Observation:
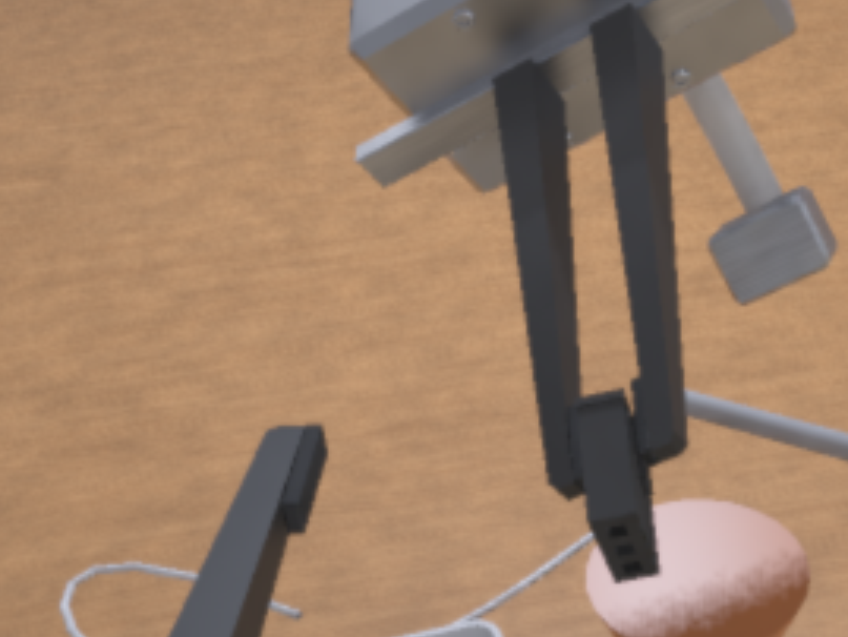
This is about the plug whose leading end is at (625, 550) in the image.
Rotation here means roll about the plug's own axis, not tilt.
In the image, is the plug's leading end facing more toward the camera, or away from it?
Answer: toward
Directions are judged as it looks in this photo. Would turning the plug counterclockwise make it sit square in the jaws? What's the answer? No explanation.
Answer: yes
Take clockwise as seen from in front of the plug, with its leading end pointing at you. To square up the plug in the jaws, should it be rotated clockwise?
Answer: no
